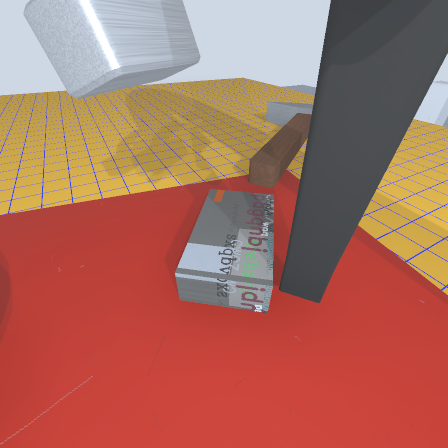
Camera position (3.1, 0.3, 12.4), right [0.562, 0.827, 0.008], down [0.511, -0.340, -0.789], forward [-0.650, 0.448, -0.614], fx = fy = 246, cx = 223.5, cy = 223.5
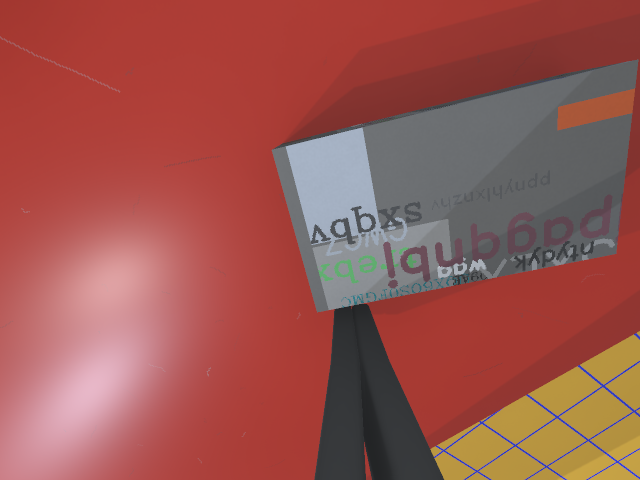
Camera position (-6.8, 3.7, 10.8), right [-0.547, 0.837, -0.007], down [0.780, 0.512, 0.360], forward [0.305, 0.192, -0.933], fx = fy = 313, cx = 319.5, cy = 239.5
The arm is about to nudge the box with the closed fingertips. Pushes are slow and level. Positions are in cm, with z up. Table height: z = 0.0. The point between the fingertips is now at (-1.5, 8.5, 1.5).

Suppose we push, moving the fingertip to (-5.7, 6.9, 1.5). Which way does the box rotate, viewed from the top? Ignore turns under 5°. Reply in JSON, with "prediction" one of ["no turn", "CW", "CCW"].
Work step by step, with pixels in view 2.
The push goes from (350, 329) to (388, 211).
In view 2, it goes mostly up.
The center of mass is at (438, 195).
The push's line passes left of the center of mass.
Pushing up, left of the center of mass, turns it clockwise.
Answer: {"prediction": "CW"}
